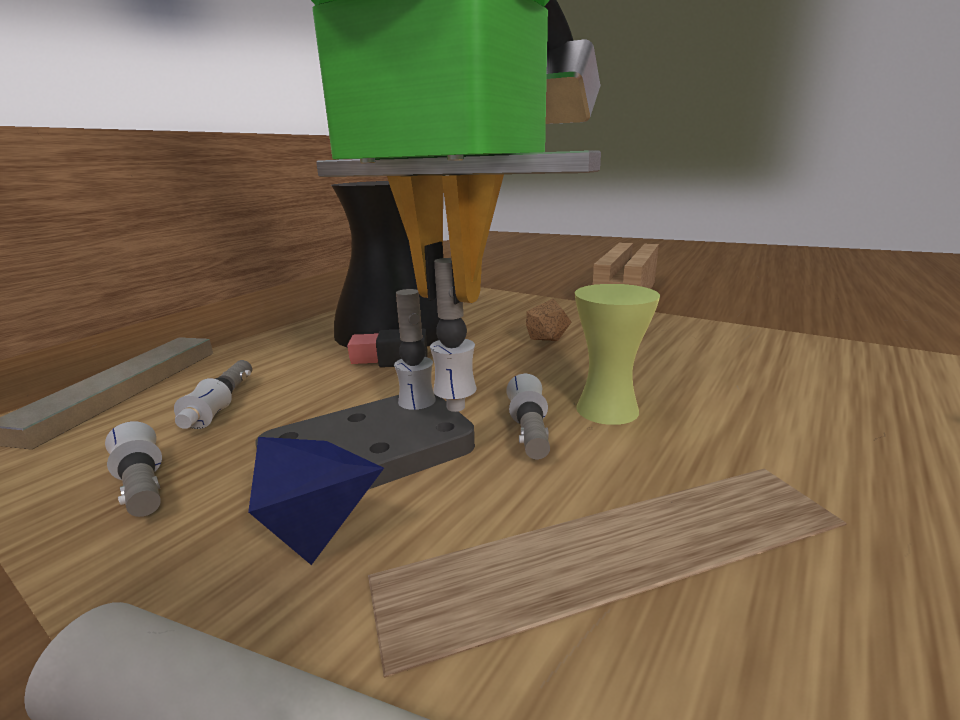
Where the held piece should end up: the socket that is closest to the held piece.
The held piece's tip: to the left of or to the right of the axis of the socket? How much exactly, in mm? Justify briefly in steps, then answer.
Leading end at (456, 407), socket at (445, 426)
Gap along the axis ≈ 9.7 mm
Pushed straight in, it lands at (457, 427)
Its miss has a component of 12.0 px to the right
Scale that way ≈ 2.34 px/mm
Offset = 12.0 / 2.34 = 5.1 mm
=> 5.1 mm right
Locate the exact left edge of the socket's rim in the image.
(435, 427)
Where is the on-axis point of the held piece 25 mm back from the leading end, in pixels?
(452, 352)
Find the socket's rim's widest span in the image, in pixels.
19
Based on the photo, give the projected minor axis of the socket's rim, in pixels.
9
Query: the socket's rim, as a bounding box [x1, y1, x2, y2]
[435, 422, 454, 431]
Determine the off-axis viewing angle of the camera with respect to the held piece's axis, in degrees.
62
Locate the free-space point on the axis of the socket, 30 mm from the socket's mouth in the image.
(440, 362)
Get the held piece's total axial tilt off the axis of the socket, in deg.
0
